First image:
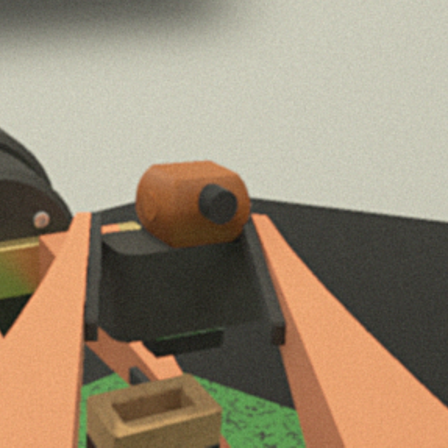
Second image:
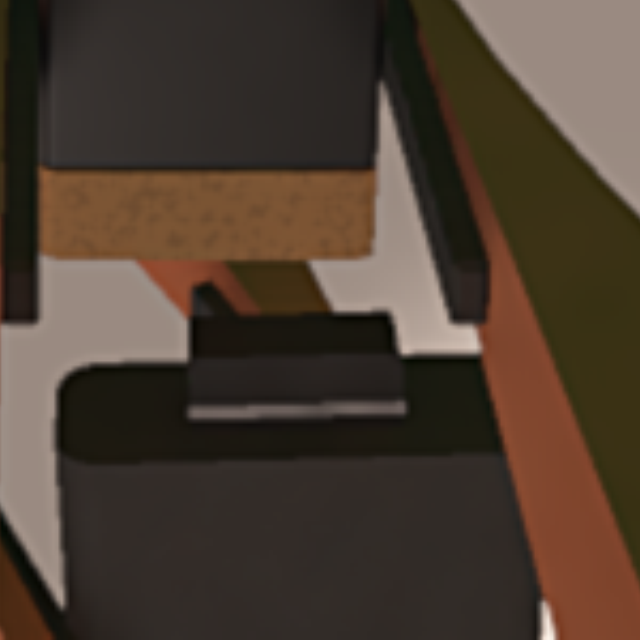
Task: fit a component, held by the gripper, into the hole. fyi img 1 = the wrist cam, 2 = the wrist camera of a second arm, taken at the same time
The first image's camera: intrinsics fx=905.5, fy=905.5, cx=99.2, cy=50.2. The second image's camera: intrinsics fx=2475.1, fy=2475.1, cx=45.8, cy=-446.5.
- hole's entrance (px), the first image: (154, 403)
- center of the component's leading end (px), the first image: (181, 346)
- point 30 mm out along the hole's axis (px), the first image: (160, 265)
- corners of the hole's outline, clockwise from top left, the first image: (111, 403), (182, 386), (197, 403), (124, 421)
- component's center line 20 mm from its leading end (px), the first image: (188, 252)
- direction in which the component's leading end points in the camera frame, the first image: [-0.05, 0.99, 0.14]
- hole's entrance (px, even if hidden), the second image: (202, 203)
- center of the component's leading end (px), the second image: (292, 334)
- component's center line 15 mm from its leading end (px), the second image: (298, 505)
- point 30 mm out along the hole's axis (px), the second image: (194, 533)
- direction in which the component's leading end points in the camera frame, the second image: [-0.06, -0.96, -0.26]
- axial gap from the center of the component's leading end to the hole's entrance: 10.1 mm
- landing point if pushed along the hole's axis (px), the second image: (296, 218)
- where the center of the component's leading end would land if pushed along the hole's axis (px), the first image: (179, 390)
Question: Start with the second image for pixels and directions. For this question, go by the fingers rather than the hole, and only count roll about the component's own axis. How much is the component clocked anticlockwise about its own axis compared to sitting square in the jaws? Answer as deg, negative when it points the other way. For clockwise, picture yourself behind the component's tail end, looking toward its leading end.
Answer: 26.8
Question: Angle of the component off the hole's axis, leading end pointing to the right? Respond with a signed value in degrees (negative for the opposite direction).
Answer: -3.5
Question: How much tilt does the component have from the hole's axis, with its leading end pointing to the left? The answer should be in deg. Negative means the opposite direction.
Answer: 3.5
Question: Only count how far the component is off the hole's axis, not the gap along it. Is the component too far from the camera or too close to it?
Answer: Too close to the camera, by 1.3 mm.
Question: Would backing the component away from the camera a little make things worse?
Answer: No
